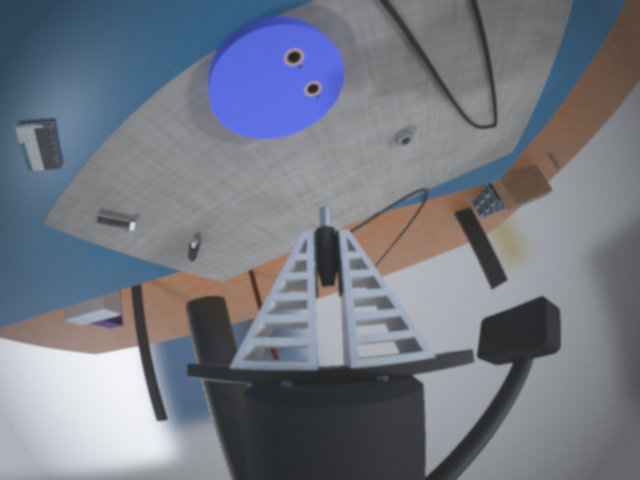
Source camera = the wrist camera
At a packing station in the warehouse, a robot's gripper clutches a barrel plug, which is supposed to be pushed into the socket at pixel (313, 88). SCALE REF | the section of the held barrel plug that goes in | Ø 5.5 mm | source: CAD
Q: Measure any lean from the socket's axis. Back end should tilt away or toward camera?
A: toward
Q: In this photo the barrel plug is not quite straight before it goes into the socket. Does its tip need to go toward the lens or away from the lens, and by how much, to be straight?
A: Away from the lens, 5°
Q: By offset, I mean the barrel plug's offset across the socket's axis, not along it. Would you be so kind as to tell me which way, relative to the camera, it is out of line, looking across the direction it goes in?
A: Away from the camera
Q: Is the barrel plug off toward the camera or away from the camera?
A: away from the camera
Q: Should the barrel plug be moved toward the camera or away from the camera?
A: toward the camera
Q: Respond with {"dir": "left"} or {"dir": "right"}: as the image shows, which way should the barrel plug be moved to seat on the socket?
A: {"dir": "right"}
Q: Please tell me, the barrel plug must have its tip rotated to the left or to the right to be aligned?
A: To the left.
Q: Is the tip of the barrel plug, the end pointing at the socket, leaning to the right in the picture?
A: Yes
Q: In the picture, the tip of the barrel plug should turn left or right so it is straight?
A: left
